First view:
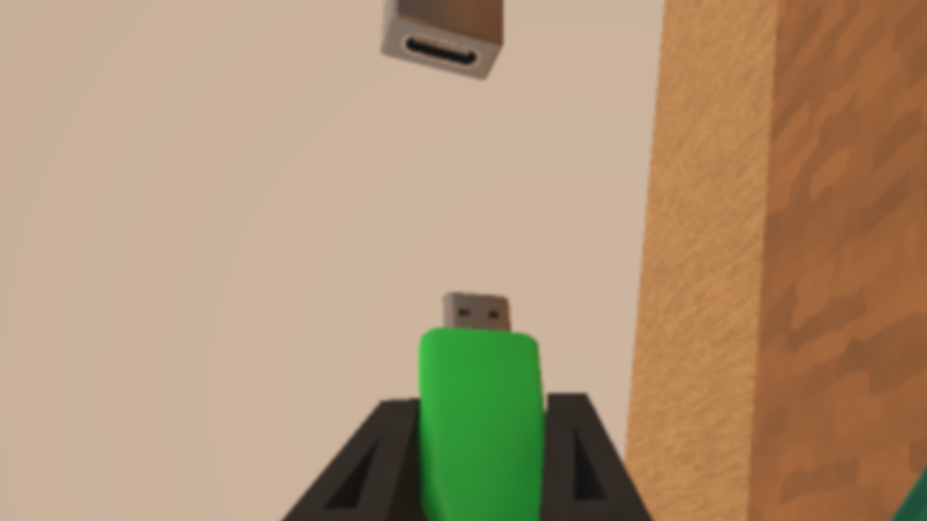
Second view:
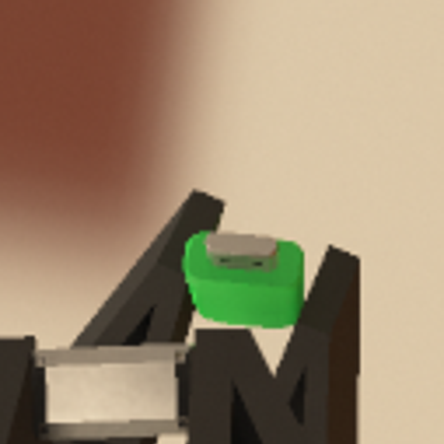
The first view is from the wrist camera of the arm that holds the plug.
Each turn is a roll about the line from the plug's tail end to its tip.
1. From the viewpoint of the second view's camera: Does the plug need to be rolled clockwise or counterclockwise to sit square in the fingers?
clockwise
